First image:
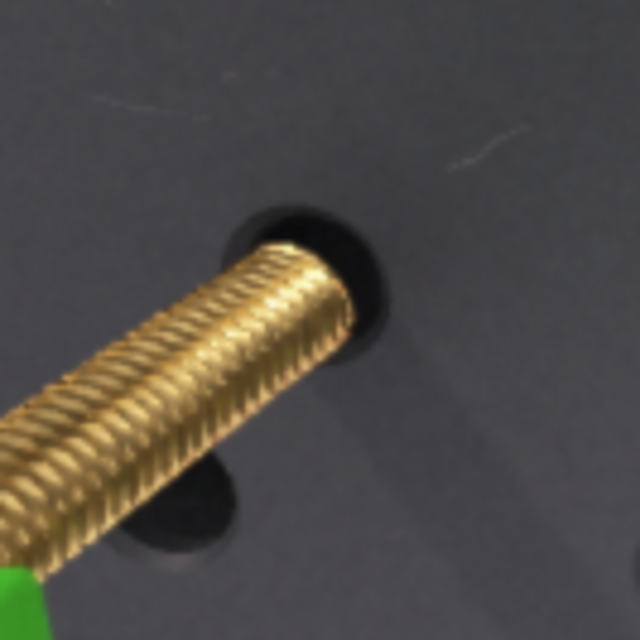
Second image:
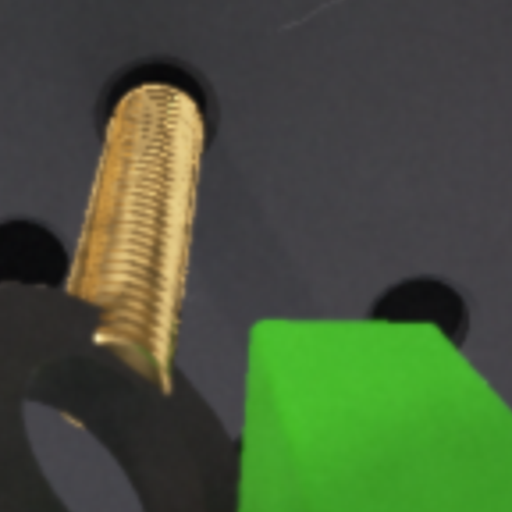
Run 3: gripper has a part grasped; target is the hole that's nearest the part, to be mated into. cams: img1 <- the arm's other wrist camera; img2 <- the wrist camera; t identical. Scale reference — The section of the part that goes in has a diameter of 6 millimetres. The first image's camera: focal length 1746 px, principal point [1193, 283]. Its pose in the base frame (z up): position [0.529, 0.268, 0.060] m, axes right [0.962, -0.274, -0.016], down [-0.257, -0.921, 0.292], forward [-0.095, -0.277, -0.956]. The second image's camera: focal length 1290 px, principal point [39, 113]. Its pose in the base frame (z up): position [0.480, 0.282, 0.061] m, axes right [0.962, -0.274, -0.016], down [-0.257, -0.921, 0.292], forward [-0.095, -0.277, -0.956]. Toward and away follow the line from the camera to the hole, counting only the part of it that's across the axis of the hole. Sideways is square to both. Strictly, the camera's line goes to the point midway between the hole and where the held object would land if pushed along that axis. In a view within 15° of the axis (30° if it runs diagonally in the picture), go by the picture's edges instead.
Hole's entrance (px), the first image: [305, 287]
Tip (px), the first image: [298, 297]
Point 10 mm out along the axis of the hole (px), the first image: [189, 355]
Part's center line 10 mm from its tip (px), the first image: [155, 401]
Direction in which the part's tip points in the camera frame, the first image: [0.17, -0.44, 0.88]
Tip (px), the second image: [157, 123]
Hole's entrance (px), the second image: [157, 116]
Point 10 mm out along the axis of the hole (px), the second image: [169, 166]
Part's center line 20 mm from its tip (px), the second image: [124, 297]
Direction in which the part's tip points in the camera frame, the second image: [0.17, -0.44, 0.88]
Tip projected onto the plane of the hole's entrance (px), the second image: [156, 120]
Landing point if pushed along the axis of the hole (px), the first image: [306, 292]

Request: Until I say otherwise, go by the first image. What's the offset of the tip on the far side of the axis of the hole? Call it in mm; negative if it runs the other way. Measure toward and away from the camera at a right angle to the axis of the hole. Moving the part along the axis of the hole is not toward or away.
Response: 0

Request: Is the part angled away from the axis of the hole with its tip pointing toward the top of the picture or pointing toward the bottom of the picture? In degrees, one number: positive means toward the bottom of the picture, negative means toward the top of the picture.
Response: -4

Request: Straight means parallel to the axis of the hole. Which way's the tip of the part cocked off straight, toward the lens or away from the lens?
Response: Toward

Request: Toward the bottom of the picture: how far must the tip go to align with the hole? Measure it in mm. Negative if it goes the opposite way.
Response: 0

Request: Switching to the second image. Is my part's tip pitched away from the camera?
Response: No.
